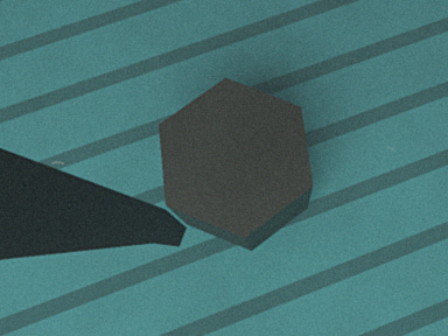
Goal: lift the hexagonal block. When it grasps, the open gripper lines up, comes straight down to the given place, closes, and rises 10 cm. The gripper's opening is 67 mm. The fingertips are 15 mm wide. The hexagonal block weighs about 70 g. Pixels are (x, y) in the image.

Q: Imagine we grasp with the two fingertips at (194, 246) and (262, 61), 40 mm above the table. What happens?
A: The fingers miss it, and close on air.
